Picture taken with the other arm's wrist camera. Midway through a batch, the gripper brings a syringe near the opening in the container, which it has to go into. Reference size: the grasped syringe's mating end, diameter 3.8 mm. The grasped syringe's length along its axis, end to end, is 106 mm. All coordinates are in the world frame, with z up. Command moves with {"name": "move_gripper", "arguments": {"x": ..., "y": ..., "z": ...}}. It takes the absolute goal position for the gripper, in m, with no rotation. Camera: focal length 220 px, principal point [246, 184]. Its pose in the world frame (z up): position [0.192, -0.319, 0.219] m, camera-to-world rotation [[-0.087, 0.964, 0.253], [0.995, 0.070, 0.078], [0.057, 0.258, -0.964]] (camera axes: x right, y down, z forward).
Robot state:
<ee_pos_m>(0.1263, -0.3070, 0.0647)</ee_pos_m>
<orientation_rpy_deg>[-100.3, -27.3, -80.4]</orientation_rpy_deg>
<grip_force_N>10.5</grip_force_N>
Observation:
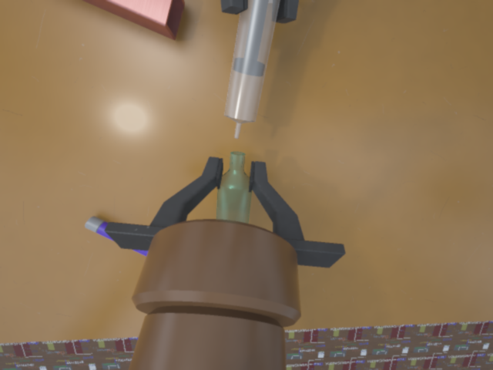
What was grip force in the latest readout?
10.5 N

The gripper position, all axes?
(0.1263, -0.3070, 0.0647)
